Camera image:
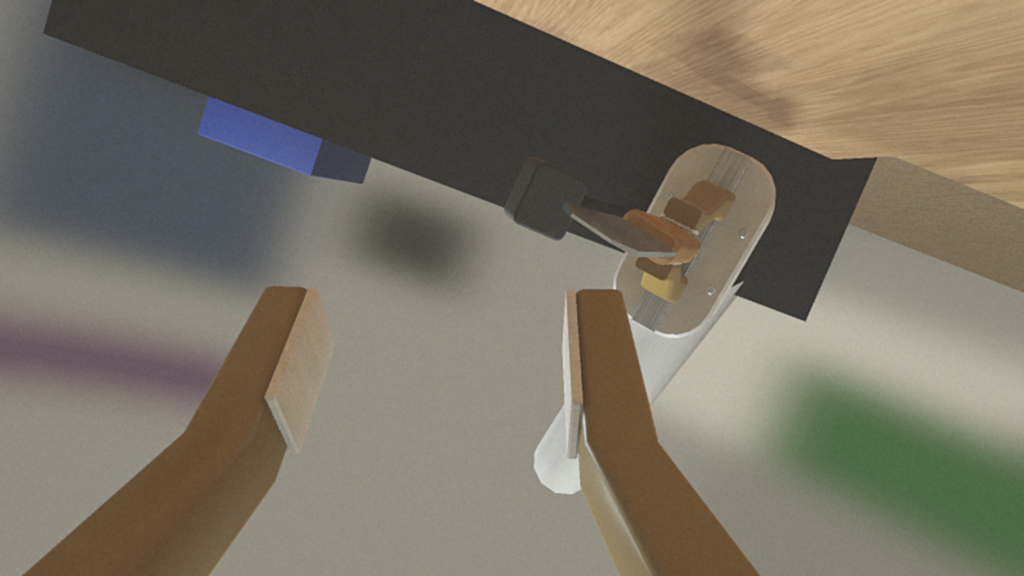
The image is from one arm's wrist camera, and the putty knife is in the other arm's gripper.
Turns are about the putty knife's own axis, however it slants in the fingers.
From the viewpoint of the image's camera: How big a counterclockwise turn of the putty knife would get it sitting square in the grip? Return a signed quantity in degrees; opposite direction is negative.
6
